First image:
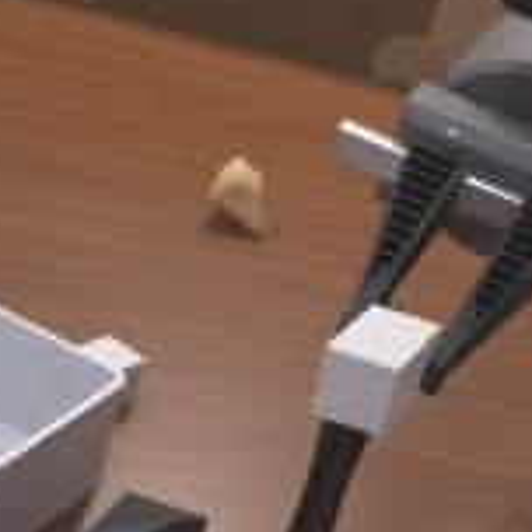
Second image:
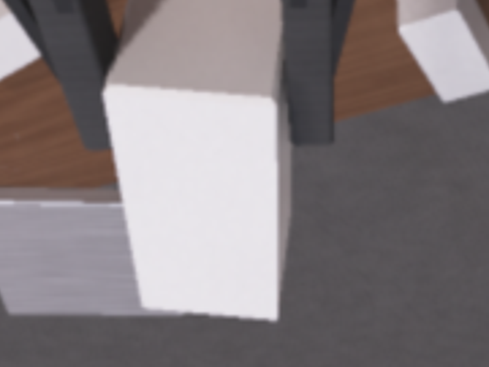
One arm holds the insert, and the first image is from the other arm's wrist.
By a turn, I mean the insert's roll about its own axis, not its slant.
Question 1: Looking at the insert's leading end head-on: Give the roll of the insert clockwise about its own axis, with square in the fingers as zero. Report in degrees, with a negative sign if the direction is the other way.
-6

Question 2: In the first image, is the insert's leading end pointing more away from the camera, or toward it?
toward

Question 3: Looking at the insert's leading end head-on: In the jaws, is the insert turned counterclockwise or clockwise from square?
counterclockwise

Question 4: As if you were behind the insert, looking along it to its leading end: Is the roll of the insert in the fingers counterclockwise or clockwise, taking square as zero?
clockwise
